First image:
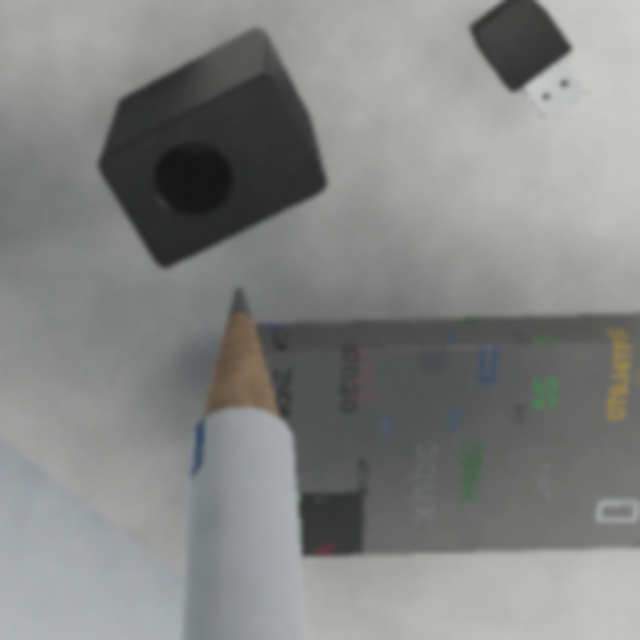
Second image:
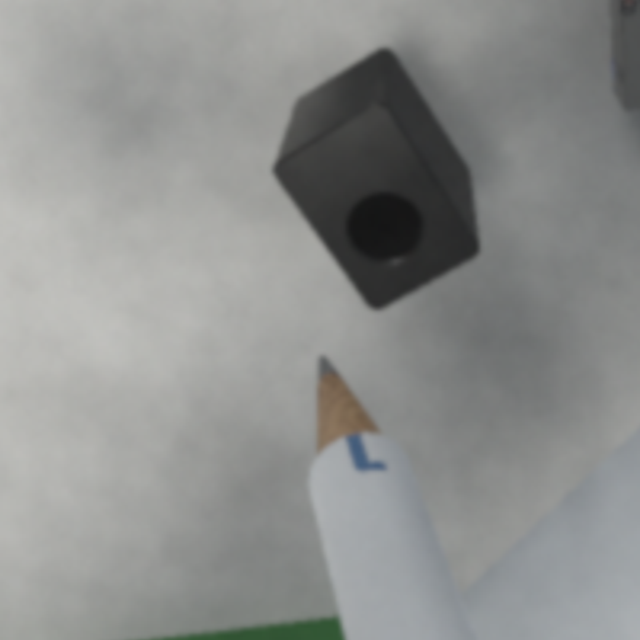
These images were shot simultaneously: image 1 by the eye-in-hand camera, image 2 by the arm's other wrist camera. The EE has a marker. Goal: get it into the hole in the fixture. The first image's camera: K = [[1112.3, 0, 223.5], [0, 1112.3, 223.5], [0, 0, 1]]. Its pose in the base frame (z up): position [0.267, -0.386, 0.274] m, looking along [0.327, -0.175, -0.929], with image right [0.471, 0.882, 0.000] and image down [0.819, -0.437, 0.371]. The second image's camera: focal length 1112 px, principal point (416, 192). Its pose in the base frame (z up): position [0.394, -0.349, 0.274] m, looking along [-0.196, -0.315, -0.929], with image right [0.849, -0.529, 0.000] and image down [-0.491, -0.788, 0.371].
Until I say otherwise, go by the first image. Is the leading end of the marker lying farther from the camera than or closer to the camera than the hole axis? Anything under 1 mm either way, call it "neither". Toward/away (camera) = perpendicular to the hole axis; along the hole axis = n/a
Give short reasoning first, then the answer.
The first image: leading end at (239, 290), hole at (192, 180)
The second image: leading end at (322, 358), hole at (385, 229)
Let g be the gap along the axis, d the offset away from the first image's camera, and s the offset to the right in the first image
s ≈ 8.9 mm
In the first image it looks 16.3 mm out along the axis: 0.34 g + 0.94 d - 0.05 s = 16.3
In the second image it looks 21.4 mm out along the axis: 0.4 g - 0.1 d - 0.91 s = 21.4
Solving: g = 71.7 mm, d = -8.1 mm
=> closer
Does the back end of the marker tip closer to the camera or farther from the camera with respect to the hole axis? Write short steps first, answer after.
Leading end at (239, 290)
50 mm back along its center line: (242, 556)
If it were straight, that would be at (245, 480)
The difference has a component of 83.0 px farther from the camera
At about 7.23 px/mm, that's 83.0 / 7.23 = 11.5 mm
Its back end leans asin(11.5 / 50) = 13° that way, so its leading end points closer to the camera
=> farther
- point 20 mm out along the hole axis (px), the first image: (190, 214)
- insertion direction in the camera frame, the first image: [0.00, -0.37, 0.93]
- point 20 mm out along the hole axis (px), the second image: (382, 268)
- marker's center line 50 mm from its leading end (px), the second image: (386, 563)
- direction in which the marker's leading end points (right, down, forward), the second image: [-0.23, -0.35, 0.91]
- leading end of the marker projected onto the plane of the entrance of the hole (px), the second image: (347, 192)
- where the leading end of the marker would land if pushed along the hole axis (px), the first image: (235, 148)
